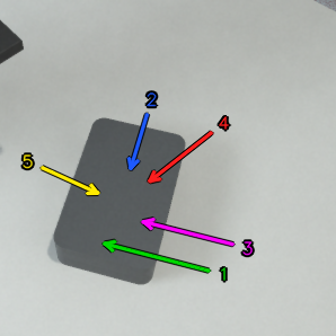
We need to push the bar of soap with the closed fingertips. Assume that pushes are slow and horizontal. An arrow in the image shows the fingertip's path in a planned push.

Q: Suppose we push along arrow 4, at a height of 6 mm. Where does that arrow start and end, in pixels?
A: From (211, 133) to (149, 181)

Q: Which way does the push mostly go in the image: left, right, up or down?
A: left

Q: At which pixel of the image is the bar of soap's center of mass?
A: (121, 198)

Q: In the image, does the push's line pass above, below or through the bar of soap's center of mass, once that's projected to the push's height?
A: Through it

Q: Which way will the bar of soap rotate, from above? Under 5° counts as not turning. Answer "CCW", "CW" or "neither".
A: neither
